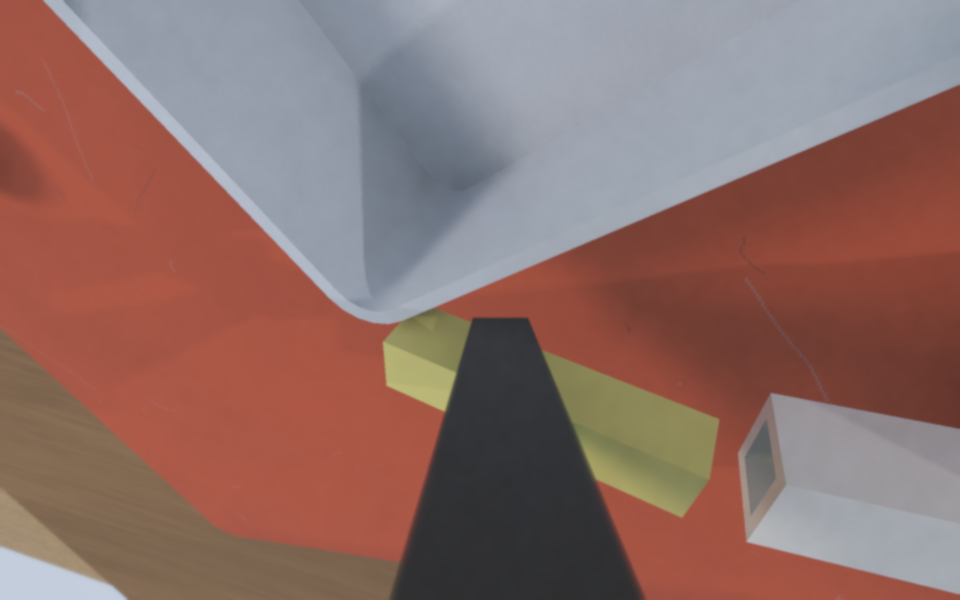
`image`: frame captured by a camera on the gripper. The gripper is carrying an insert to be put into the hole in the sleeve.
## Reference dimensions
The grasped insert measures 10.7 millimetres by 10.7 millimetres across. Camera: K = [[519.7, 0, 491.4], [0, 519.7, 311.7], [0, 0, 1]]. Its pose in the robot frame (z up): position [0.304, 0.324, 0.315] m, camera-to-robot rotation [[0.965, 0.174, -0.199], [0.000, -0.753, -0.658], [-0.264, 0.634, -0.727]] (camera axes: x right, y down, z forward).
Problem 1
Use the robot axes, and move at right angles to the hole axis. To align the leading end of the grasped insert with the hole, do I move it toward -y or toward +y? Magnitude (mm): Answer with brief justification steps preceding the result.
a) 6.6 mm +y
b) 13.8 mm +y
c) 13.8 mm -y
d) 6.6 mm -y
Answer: Move toward the bottom of the picture ≈ -2.1 mm, along [0.00, -0.60, 0.80]
Move further from the camera ≈ 9.8 mm, along [0.00, -0.80, -0.60]
y: -2.1 × -0.6 + 9.8 × -0.8 = -6.6 mm
=> d
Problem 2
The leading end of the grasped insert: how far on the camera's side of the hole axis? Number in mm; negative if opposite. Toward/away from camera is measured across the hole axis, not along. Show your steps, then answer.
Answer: Tip at [700, 468], hole at [758, 466]
Gap along the axis ≈ 10.7 mm
Pushed straight in, it lands at [780, 486]
Its miss has a component of 23.8 px nearer to the camera
Scale that way ≈ 2.44 px/mm
Offset = 23.8 / 2.44 = 9.8 mm
=> 9.8
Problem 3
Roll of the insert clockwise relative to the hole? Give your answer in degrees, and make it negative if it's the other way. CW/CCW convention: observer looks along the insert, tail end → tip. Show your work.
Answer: Across its tip, its midline runs from [695, 499] to [705, 440]
Matched to the hole, that would run from [695, 499] to [705, 440]
So it's rolled about 0°
=> 0
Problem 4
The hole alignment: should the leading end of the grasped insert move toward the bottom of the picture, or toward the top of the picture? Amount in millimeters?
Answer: 2.1 mm up
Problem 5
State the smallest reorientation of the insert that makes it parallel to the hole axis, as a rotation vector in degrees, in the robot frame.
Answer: [0, 10, 5]
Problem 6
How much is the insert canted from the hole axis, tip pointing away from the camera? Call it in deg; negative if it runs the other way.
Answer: -2
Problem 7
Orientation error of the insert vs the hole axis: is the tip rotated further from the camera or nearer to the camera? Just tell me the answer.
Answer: Nearer
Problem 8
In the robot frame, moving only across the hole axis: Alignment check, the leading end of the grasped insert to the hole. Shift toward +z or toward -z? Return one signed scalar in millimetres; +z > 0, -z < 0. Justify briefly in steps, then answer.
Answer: Move toward the bottom of the picture ≈ -2.1 mm, along [0.00, -0.60, 0.80]
Move further from the camera ≈ 9.8 mm, along [0.00, -0.80, -0.60]
z: -2.1 × 0.8 + 9.8 × -0.6 = -7.6 mm
=> -7.6
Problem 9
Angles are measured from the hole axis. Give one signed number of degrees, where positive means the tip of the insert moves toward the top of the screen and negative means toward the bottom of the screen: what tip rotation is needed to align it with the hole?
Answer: 11
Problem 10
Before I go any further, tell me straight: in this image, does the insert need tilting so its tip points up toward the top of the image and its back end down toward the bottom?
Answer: Yes
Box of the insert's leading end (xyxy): [682, 419, 719, 517]
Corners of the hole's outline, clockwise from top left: [766, 417], [776, 478], [750, 516], [744, 457]
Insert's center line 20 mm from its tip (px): [569, 413]
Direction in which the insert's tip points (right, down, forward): [0.90, 0.34, -0.26]
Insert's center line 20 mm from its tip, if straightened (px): [562, 437]
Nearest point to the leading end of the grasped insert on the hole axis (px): [688, 451]
